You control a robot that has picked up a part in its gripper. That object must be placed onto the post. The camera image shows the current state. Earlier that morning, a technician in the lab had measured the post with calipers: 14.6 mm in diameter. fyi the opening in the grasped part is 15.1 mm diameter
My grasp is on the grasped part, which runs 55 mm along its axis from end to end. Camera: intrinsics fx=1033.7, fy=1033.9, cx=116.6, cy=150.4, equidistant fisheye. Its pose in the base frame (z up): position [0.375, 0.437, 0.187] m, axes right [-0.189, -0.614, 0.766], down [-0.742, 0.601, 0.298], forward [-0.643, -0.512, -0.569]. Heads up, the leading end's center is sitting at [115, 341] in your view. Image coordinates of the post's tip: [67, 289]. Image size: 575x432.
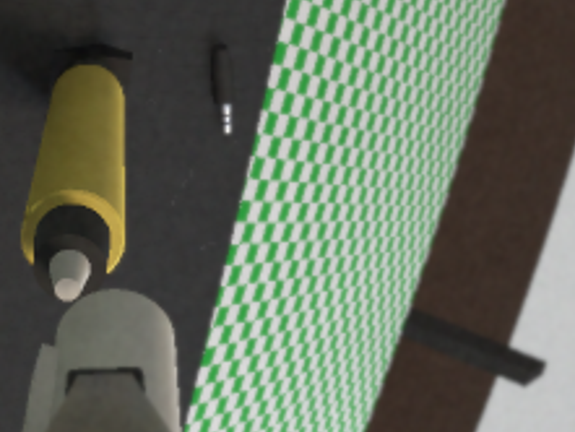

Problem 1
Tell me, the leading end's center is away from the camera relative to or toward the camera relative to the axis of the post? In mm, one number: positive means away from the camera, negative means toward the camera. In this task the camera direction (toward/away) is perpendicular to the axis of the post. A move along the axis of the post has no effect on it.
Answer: -1.7

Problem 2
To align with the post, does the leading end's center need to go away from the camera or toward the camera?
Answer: away

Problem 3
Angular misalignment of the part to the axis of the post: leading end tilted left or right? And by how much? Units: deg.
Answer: 1° right

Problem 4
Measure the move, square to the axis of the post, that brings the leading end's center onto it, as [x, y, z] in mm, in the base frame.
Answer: [0.5, 5.5, -6.2]

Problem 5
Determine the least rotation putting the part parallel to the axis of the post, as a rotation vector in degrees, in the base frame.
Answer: [1, 0, 0]

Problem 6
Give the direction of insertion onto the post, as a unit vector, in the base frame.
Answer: [-0.37, -0.68, -0.63]

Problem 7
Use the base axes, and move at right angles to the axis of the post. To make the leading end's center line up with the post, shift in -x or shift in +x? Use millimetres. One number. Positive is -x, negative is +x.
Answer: -0.5

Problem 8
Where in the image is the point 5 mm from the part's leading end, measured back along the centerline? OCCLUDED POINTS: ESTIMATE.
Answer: [114, 357]

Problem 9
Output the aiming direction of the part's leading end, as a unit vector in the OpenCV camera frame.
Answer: [0.02, -0.32, 0.95]

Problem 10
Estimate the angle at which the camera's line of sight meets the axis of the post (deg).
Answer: 26

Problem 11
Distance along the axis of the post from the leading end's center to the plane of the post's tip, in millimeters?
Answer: 20.0 mm

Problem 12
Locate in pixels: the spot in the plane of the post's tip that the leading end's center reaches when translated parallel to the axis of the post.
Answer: [115, 283]
